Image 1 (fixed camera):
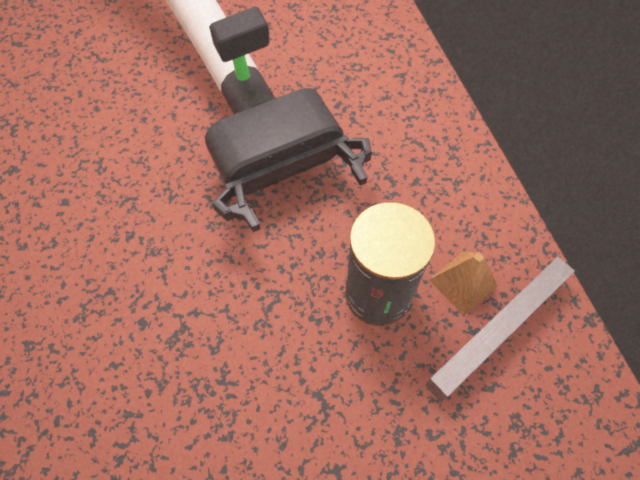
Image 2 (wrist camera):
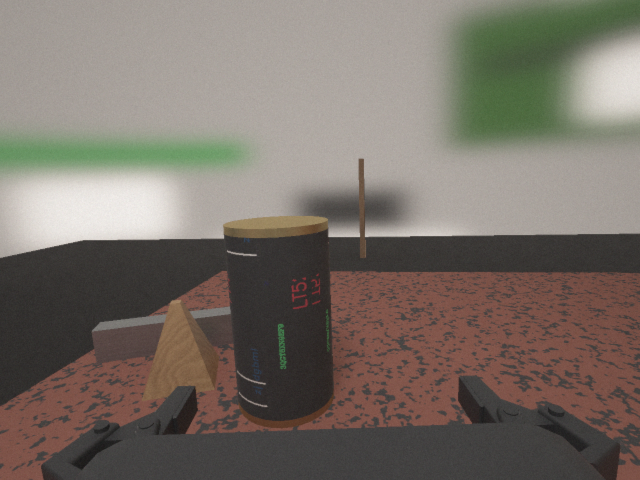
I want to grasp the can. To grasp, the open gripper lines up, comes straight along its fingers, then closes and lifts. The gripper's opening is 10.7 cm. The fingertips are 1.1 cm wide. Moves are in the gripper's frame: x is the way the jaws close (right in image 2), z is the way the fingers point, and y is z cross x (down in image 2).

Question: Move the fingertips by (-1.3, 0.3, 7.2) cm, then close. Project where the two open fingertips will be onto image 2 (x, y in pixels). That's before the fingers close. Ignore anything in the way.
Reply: (216, 329) and (389, 323)

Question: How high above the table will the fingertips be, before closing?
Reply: 5.8 cm

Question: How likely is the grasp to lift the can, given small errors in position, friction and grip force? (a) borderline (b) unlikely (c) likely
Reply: b
